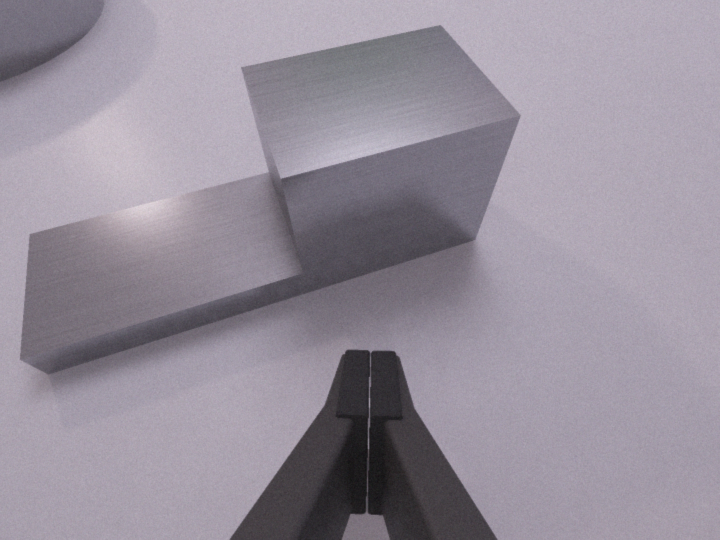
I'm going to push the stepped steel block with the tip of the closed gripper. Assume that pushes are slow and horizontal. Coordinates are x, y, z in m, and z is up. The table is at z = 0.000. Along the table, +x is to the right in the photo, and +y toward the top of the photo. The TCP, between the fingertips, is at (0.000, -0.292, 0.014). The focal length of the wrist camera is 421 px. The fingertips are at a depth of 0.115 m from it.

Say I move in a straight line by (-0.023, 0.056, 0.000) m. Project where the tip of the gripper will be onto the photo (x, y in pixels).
(302, 229)

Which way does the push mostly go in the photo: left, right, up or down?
up

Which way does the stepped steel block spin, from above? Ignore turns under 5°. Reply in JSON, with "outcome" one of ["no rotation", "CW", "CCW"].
{"outcome": "CW"}
